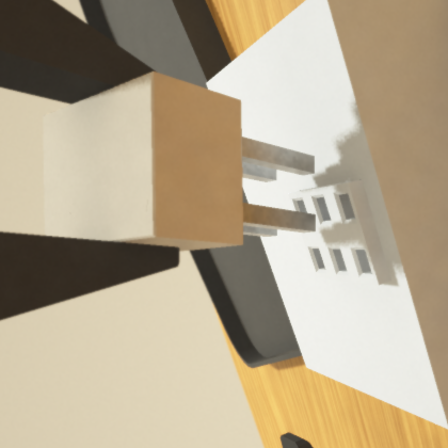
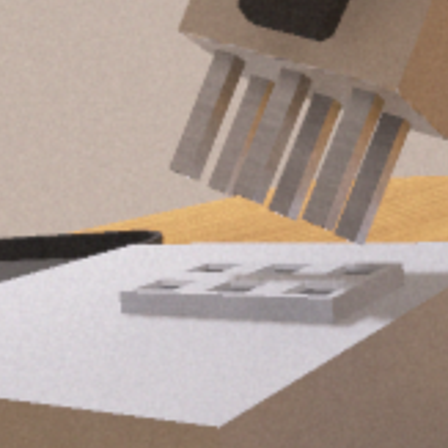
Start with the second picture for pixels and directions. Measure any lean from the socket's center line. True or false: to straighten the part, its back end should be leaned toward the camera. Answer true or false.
true
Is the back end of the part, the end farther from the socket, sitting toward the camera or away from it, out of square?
Away from it
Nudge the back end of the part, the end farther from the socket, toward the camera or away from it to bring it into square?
Toward the camera
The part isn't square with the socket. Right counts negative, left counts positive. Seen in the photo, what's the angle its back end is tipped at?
-28°
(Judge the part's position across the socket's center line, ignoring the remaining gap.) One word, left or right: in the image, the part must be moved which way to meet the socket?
left
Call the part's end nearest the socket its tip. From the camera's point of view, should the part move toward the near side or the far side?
Toward the near side.
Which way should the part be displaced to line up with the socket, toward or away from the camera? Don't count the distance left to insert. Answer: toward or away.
toward
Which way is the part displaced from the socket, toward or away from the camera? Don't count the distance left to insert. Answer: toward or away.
away
